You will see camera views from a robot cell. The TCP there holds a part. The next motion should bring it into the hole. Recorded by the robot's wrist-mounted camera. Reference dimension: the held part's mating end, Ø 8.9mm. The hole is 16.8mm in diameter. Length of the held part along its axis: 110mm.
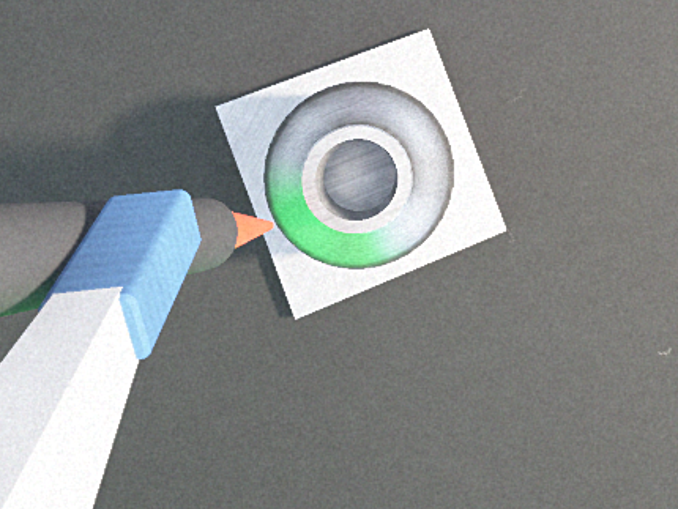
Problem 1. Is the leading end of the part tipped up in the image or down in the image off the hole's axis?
down

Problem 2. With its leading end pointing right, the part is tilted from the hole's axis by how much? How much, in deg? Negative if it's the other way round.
+11

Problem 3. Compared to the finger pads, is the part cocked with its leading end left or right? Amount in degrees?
right, 3°

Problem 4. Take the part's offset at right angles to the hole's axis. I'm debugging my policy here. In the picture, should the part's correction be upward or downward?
Upward
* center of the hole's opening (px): (356, 179)
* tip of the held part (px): (269, 225)
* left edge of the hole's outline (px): (314, 179)
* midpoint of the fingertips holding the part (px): (64, 229)
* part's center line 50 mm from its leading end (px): (164, 238)
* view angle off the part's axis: 17°

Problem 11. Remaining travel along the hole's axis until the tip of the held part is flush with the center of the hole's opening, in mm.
Unclear from nearly end-on: probably 0 to 8 mm. A side view would help.
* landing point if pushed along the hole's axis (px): (270, 224)
